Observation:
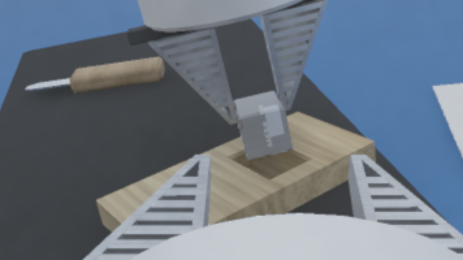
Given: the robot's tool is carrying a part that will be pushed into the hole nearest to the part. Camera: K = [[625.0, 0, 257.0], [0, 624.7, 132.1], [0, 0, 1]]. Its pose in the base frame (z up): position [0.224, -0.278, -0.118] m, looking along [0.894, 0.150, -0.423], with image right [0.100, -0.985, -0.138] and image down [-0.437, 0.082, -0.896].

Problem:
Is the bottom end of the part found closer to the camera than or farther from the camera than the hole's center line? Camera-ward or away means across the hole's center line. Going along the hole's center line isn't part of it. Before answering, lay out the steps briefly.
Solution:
Leading end at [266, 144], hole at [268, 157]
Gap along the axis ≈ 4.8 mm
Pushed straight in, it lands at [267, 153]
Its miss has a component of 4.1 px farther from the camera
Scale that way ≈ 0.98 px/mm
Offset = 4.1 / 0.98 = 4.2 mm
So: Farther
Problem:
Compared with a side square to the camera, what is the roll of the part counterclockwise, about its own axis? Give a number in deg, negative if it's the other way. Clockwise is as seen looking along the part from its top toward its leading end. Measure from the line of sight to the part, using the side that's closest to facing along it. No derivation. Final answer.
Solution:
3
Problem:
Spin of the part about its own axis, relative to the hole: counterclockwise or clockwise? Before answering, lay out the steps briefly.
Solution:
Across its leading end, its midline runs from [246, 149] to [286, 140]
Matched to the hole, that would run from [249, 152] to [282, 137]
So it's rolled about 29° clockwise
So: Clockwise
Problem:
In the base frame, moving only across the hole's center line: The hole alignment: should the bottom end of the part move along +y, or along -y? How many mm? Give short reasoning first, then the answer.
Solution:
Move right ≈ 0.3 mm, along [0.15, -0.99, 0.00]
Move farther from the camera ≈ -4.2 mm, along [0.99, 0.15, 0.00]
y: 0.3 × -0.99 + -4.2 × 0.15 = -0.9 mm
So: 0.9 mm -y
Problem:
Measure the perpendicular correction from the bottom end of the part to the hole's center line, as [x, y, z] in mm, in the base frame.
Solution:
[-4.1, -0.9, 0.0]
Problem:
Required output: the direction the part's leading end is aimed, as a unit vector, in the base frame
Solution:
[-0.08, -0.08, -0.99]
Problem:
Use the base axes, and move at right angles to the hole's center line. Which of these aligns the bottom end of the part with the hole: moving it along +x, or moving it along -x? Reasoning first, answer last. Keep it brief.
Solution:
Move right ≈ 0.3 mm, along [0.15, -0.99, 0.00]
Move farther from the camera ≈ -4.2 mm, along [0.99, 0.15, 0.00]
x: 0.3 × 0.15 + -4.2 × 0.99 = -4.1 mm
So: -x
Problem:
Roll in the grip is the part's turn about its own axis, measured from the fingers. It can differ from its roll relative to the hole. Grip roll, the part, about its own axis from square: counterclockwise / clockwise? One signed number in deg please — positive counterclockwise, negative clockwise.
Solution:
0
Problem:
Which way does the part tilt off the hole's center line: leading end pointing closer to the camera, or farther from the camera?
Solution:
Closer
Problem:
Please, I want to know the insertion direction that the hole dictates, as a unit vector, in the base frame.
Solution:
[0.00, 0.00, -1.00]
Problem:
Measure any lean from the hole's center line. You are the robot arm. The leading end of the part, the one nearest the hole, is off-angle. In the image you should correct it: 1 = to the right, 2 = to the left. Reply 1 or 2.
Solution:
2
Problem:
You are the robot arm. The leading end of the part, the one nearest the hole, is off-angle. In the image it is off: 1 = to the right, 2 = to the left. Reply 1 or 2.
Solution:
1
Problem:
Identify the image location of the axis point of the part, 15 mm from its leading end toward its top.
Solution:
[259, 114]
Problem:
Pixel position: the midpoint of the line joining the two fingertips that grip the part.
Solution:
[259, 114]
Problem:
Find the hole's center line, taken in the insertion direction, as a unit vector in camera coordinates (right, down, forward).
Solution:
[0.14, 0.90, 0.42]
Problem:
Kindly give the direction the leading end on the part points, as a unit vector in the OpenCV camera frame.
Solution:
[0.21, 0.92, 0.33]
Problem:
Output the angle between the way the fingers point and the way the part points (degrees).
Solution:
3
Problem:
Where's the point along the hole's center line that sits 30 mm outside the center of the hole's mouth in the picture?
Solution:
[260, 98]
